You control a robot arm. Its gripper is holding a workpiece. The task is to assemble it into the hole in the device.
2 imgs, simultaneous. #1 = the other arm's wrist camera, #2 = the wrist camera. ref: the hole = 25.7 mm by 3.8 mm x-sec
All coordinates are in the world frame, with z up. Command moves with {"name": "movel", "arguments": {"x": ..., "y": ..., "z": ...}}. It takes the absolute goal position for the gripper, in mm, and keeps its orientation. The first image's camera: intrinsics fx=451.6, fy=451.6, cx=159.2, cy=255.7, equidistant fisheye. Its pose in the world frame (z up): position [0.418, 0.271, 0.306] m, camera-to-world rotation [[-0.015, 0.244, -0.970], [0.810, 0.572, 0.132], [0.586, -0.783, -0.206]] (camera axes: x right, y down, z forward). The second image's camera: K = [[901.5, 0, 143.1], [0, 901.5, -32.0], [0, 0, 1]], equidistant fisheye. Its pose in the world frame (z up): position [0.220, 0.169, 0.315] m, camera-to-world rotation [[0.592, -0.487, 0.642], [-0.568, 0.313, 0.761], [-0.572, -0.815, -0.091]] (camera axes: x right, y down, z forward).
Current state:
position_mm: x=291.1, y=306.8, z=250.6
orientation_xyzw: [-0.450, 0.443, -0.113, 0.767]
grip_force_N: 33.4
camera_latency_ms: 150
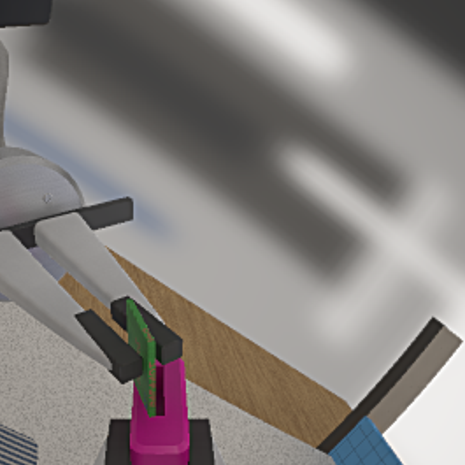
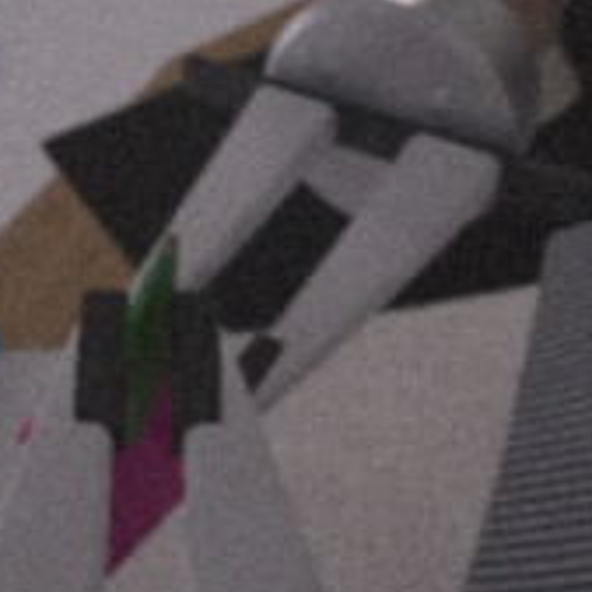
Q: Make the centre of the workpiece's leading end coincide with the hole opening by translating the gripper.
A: {"name": "movel", "arguments": {"x": 288.4, "y": 311.0, "z": 254.2}}
